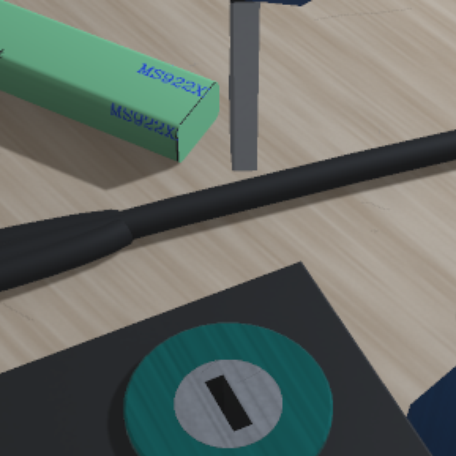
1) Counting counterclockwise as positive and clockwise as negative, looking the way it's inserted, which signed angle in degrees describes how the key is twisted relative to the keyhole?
-22.1°
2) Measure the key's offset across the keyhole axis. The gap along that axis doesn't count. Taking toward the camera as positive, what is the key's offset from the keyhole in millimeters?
-3.7 mm
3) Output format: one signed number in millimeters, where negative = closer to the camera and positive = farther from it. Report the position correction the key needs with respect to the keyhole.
-3.7
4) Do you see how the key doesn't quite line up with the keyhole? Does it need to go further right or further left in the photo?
It needs to go further left.
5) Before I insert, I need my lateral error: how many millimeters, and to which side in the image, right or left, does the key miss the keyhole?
2.0 mm, right
